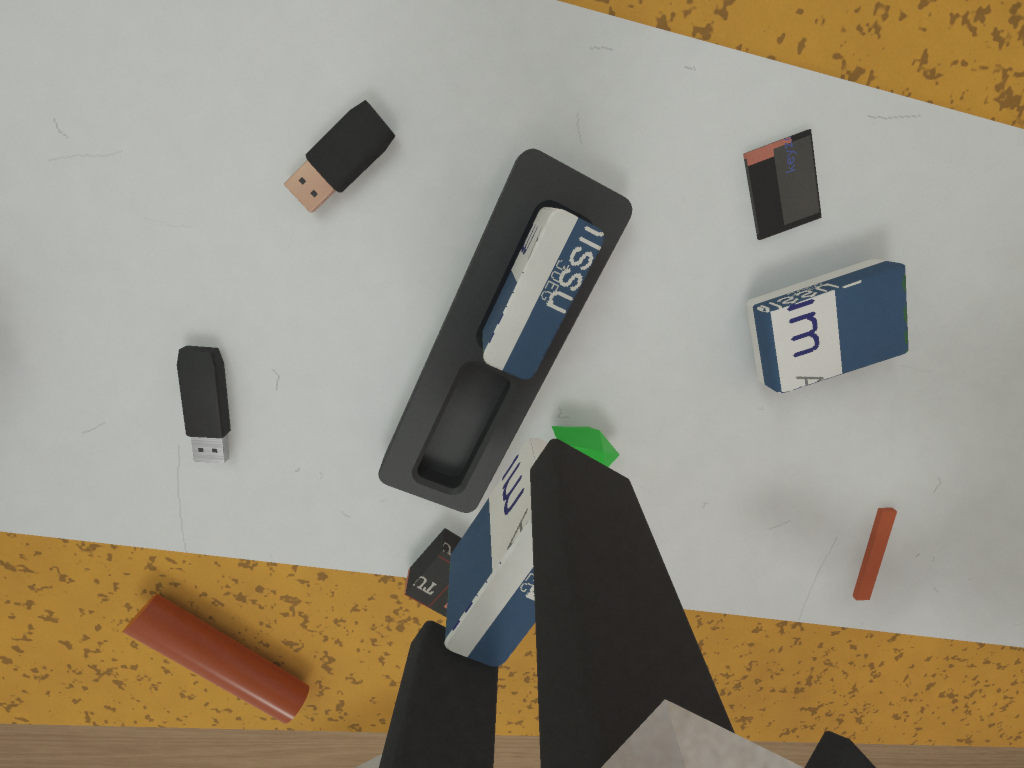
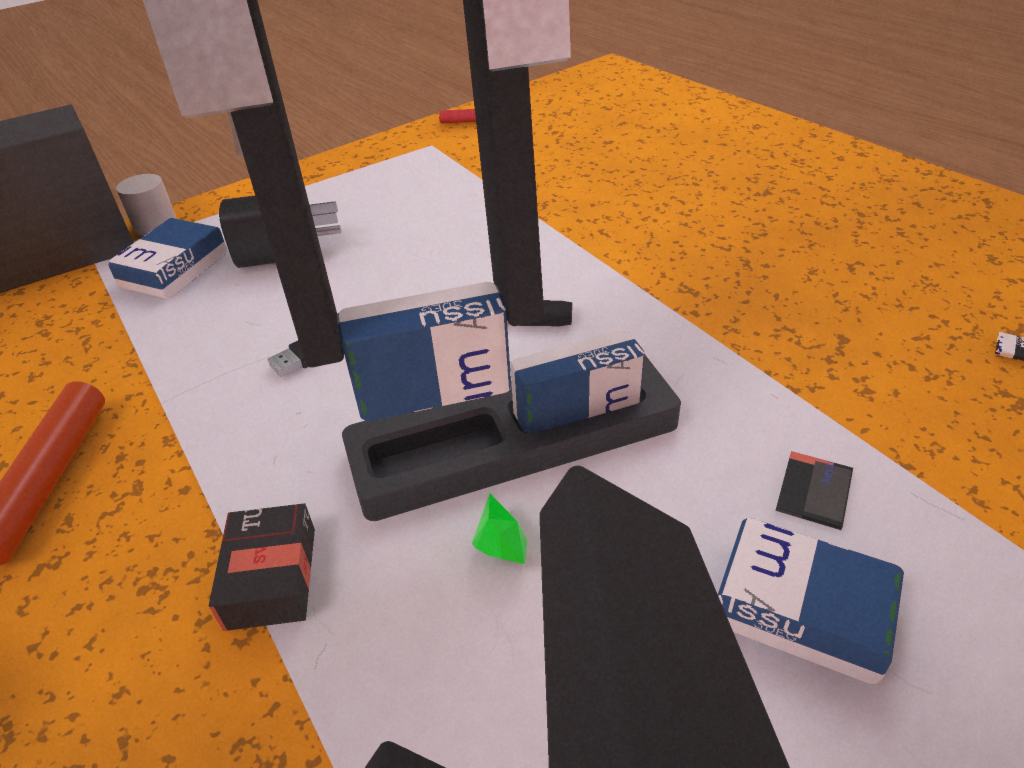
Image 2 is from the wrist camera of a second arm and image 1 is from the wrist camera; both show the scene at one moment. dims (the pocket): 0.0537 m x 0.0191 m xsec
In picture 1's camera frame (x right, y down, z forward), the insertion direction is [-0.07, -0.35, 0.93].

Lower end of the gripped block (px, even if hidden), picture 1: (511, 510)
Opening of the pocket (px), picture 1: (462, 431)
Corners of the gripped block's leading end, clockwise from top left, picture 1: (531, 435), (577, 459), (494, 577), (449, 558)
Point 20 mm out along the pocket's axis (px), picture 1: (461, 455)
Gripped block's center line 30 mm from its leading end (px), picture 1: (519, 576)
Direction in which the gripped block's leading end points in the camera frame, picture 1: [-0.07, -0.35, 0.93]
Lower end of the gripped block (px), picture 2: (434, 390)
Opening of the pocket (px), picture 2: (434, 441)
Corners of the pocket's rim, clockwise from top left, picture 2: (364, 443), (489, 408), (504, 438), (374, 476)
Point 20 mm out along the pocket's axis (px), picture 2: (428, 405)
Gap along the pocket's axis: 43.1 mm
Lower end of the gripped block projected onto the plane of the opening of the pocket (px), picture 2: (447, 472)
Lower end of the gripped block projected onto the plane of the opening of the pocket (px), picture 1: (504, 447)
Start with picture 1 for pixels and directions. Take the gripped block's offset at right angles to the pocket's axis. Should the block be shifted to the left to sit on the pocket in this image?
Yes
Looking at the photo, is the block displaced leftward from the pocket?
No
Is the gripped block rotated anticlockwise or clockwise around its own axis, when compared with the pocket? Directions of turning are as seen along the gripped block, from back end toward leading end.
Clockwise
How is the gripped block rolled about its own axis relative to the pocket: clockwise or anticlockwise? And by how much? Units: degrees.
Clockwise, 5 degrees
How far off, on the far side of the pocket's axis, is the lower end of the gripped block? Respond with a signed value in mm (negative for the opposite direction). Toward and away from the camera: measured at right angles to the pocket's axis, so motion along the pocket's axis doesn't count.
8.1
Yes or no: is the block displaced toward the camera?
No
